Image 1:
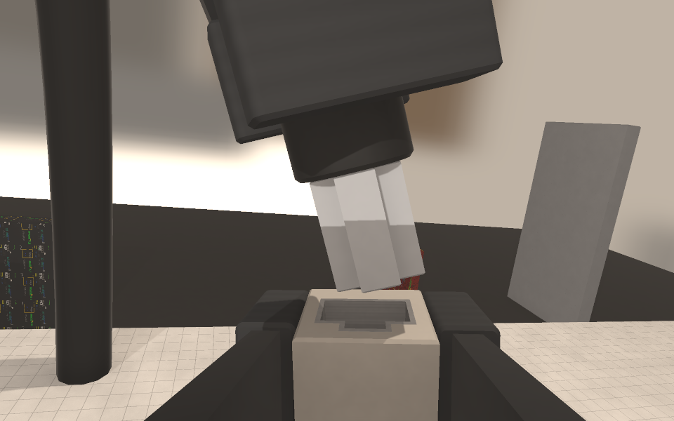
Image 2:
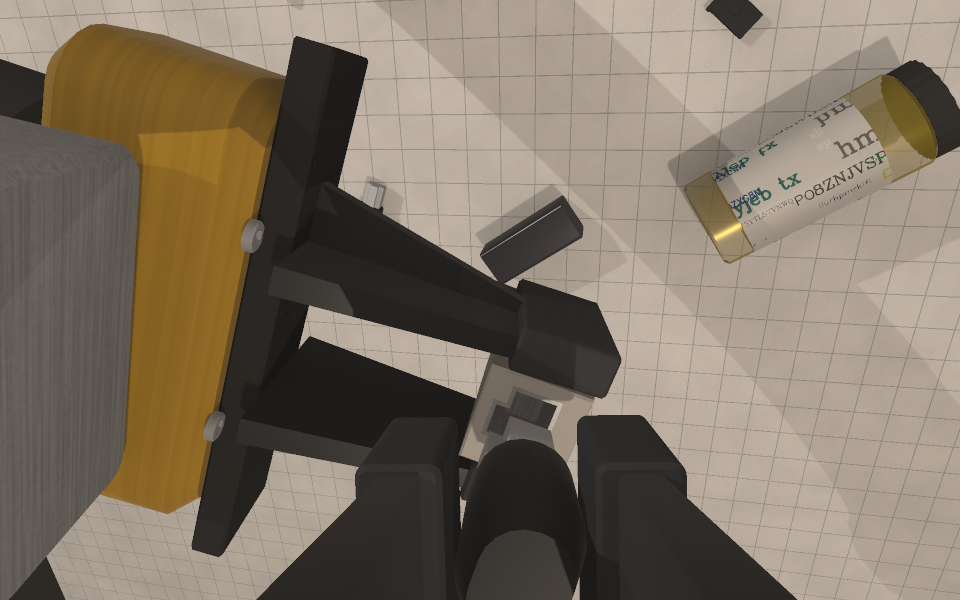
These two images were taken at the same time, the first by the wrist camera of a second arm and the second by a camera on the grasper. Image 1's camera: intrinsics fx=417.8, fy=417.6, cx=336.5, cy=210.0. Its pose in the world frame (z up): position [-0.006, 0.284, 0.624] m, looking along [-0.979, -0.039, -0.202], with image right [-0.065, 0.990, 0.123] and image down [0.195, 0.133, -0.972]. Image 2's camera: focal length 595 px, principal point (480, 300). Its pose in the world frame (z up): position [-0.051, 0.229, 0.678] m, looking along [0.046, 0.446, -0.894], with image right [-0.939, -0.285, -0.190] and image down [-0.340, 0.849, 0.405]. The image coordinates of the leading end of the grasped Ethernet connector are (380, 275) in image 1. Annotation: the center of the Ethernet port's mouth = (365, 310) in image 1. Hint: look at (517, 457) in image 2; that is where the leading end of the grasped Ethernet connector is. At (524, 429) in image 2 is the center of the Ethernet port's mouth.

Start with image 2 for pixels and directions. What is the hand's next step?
Swing the grasped Ethernet connector's back end 3 degrees left and 13 degrees to the far side, pivoting on its tip. Move the grasped Ethernet connector 2 mm to the near side. Then slide it straight in.
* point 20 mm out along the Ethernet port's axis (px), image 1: (364, 166)
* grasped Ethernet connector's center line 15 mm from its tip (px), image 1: (354, 168)
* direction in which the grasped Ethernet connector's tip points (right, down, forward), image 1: [0.24, 0.96, 0.15]
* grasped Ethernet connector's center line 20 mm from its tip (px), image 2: (518, 514)
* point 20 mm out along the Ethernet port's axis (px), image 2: (514, 506)
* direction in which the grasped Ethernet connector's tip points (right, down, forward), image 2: [0.05, -0.08, 1.00]
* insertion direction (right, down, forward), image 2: [0.13, -0.29, 0.95]
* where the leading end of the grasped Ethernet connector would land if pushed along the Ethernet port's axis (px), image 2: (519, 440)
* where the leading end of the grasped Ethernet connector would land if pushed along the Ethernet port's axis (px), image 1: (380, 310)
